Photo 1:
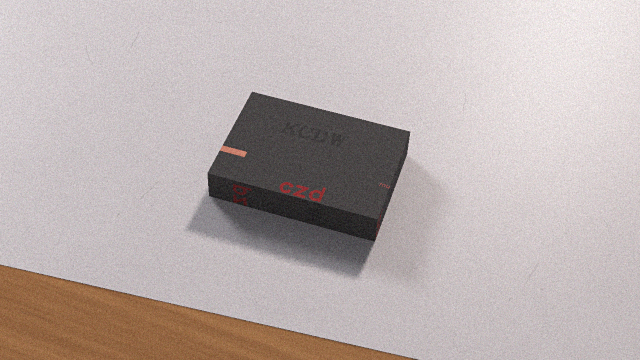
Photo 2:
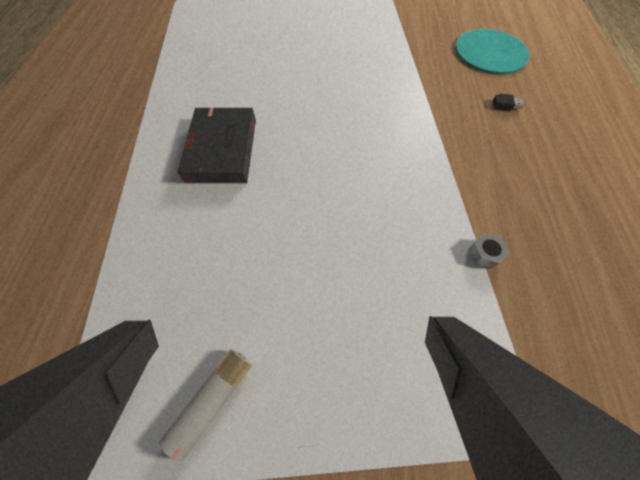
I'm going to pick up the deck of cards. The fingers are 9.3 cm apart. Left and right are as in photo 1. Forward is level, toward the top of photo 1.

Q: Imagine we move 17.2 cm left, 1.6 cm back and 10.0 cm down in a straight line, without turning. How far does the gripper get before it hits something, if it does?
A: All the way
